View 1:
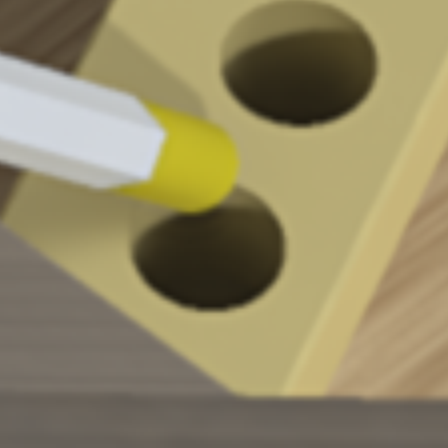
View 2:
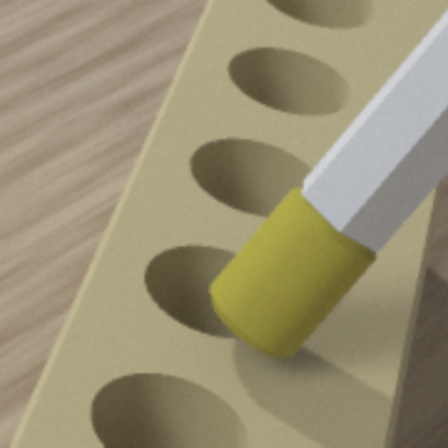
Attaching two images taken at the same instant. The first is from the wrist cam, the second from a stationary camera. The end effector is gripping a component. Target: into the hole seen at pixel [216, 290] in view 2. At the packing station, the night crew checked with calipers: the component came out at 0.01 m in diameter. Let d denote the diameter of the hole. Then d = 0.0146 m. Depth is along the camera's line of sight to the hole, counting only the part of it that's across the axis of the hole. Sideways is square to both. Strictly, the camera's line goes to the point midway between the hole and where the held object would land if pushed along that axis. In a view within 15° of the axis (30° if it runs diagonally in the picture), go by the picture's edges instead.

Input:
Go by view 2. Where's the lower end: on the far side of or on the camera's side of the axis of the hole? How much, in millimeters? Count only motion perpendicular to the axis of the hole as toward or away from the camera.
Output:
camera's side, 7 mm

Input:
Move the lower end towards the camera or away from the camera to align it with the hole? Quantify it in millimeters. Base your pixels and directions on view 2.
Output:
away, 7 mm

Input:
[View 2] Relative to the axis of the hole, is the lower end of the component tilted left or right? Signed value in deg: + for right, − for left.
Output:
-23.6

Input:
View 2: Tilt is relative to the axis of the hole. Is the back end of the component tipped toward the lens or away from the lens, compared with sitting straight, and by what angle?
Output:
Away from the lens, 17.9°

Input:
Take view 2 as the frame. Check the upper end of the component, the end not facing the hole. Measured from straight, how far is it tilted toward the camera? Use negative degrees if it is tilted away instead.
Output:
-17.9°
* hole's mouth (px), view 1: (206, 244)
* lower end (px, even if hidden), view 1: (196, 166)
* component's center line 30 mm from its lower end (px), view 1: (28, 116)
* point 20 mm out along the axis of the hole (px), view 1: (203, 188)
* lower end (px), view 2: (245, 327)
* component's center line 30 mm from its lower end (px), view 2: (445, 93)
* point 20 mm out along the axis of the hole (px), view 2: (258, 127)
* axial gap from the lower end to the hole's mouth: 2 mm
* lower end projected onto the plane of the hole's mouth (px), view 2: (241, 343)
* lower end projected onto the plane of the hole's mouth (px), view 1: (197, 172)

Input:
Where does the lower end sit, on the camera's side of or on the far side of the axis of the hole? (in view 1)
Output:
far side

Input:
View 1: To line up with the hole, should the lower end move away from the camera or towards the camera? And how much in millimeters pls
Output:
towards, 8 mm
